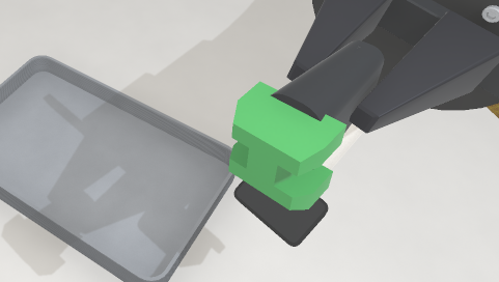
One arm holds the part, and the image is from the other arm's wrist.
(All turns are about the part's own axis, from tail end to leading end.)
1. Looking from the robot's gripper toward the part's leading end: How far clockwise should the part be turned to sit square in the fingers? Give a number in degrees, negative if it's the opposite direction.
-13
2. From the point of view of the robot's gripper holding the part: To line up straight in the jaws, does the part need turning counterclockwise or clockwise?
Counterclockwise
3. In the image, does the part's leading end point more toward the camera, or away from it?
Toward
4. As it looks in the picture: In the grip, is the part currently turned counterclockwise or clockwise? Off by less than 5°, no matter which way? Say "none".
Counterclockwise
